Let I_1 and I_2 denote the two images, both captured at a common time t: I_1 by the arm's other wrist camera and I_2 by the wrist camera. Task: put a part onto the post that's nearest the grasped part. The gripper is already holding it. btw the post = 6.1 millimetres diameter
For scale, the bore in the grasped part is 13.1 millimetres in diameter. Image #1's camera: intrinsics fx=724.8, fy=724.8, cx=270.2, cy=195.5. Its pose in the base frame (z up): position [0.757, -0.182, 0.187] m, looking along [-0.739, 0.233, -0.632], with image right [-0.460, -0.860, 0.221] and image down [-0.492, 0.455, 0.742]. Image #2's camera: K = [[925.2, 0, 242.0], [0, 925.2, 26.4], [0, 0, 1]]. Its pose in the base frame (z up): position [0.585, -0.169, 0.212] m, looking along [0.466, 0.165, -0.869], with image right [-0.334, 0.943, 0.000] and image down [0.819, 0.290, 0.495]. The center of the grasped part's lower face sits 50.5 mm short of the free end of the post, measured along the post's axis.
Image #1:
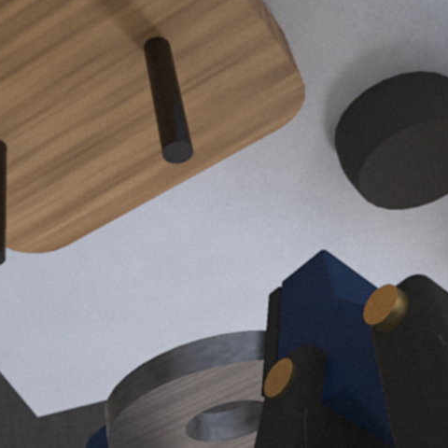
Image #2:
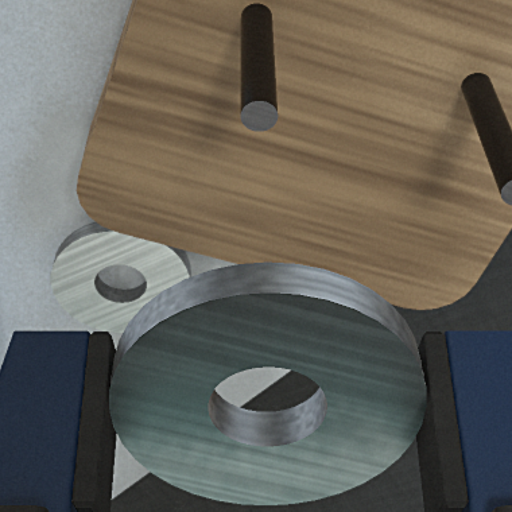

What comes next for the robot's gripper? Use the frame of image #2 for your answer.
It's lined up and straight, so slide it straight on.
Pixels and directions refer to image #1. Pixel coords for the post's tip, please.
[178, 152]
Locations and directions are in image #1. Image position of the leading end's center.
[224, 392]
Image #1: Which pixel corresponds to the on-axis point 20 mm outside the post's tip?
[194, 233]
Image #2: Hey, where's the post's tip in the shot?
[259, 116]
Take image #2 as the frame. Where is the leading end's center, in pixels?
[266, 373]
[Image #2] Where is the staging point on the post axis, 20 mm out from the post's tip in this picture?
[261, 197]
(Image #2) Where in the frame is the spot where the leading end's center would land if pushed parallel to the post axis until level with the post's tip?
[259, 117]
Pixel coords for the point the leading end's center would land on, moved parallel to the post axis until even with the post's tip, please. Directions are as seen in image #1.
[177, 152]
